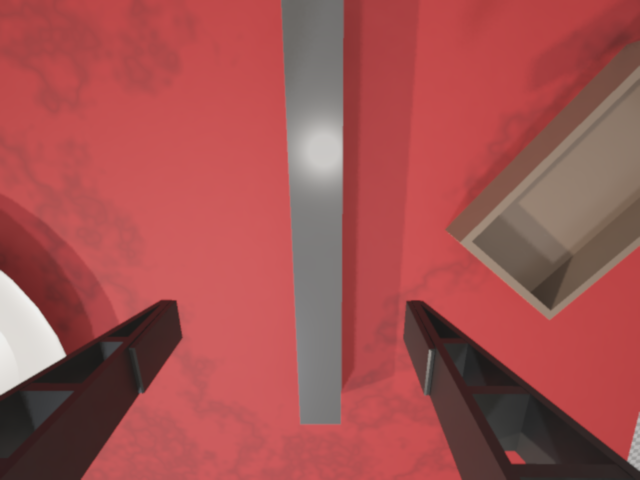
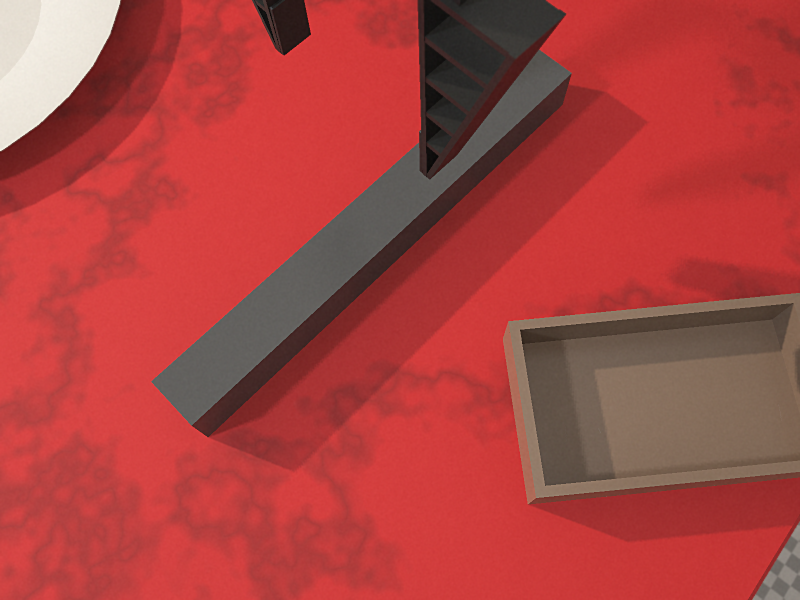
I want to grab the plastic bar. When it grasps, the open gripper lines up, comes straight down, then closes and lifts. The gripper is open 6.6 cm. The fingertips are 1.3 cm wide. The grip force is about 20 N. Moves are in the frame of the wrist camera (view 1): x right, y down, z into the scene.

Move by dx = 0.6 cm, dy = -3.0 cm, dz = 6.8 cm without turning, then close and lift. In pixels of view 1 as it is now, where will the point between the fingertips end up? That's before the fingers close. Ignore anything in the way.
[314, 227]

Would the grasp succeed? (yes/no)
yes

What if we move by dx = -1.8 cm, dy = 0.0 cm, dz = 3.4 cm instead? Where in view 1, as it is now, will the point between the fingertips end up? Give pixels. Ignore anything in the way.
[253, 298]

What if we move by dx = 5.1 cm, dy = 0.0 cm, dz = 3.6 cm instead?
[426, 297]
